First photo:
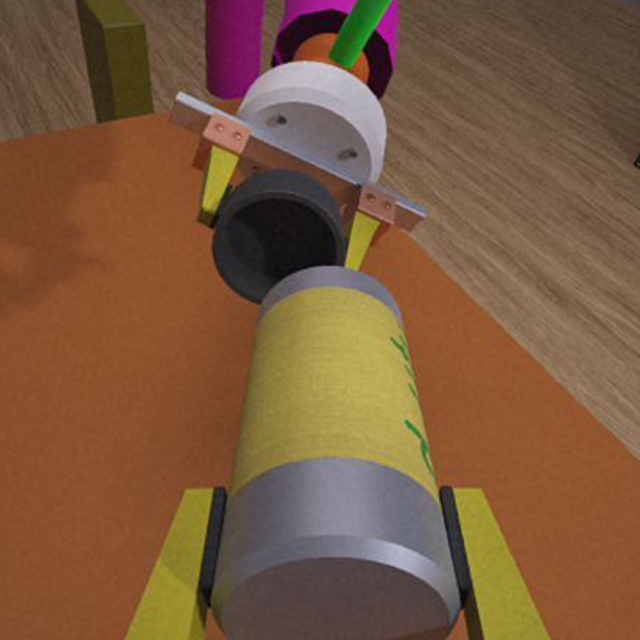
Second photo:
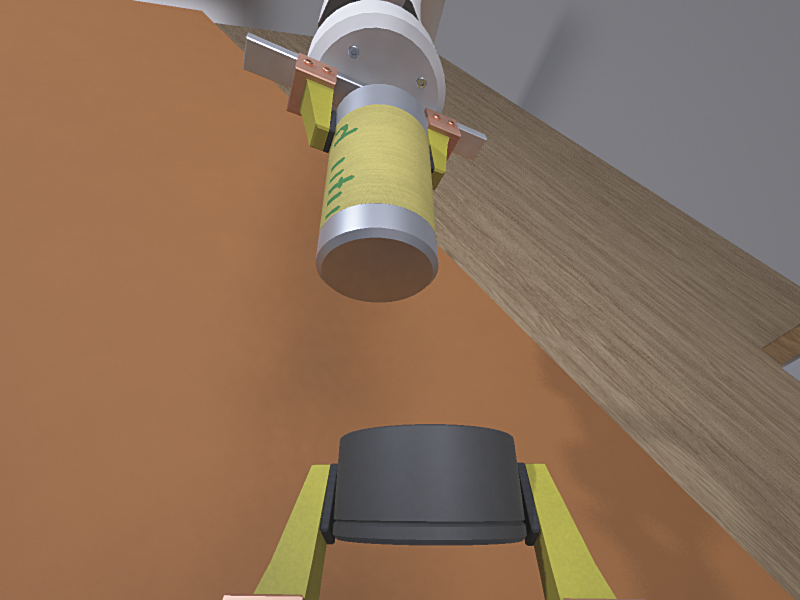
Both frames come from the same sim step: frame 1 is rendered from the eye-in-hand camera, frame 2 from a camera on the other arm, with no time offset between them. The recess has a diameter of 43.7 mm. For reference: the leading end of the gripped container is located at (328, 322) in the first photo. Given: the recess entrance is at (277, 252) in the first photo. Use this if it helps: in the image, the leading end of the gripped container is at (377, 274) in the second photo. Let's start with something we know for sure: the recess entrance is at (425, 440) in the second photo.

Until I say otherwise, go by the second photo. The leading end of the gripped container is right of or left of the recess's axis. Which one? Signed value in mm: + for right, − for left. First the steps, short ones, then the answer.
Leading end at (377, 274), recess at (425, 440)
Gap along the axis ≈ 50.4 mm
Pushed straight in, it lands at (371, 433)
Its miss has a component of 54.3 px left
Scale that way ≈ 3.6 px/mm
Offset = 54.3 / 3.6 = 15.1 mm
Answer: -15.1

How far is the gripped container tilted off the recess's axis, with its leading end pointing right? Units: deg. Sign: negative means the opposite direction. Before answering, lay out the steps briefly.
Leading end at (377, 274)
50 mm back along its center line: (379, 171)
If it were straight, that would be at (381, 167)
The difference has a component of 2.0 px left
At about 2.52 px/mm, that's 2.0 / 2.52 = 0.8 mm
Its tail end leans asin(0.8 / 50) = 1° that way, so its leading end points right
Answer: 1

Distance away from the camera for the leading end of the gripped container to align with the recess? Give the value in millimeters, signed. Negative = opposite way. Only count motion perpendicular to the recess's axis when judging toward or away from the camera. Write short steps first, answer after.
The second photo: leading end at (377, 274), recess at (425, 440)
The first photo: leading end at (328, 322), recess at (277, 252)
Let g be the gap along the axis, d the offset away from the second photo's camera, and s the offset to the right in the second photo
s ≈ -15.1 mm
In the second photo it looks 51.6 mm out along the axis: 0.99 g - 0.15 d - 0.01 s = 51.6
In the first photo it looks 17.7 mm out along the axis: 0.47 g + 0.86 d - 0.21 s = 17.7
Solving: g = 50.4 mm, d = -10.6 mm
Answer: 10.6

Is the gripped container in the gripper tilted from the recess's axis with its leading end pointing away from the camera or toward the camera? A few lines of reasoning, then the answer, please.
Leading end at (377, 274)
50 mm back along its center line: (379, 171)
If it were straight, that would be at (381, 167)
The difference has a component of 4.0 px away from the camera
At about 1.99 px/mm, that's 4.0 / 1.99 = 2.0 mm
Its tail end leans asin(2.0 / 50) = 2° that way, so its leading end points toward the camera
Answer: toward
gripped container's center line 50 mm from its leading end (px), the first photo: (331, 474)
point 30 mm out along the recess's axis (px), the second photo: (423, 344)
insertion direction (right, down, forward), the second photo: [0.00, 0.87, -0.49]
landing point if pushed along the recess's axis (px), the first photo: (326, 242)
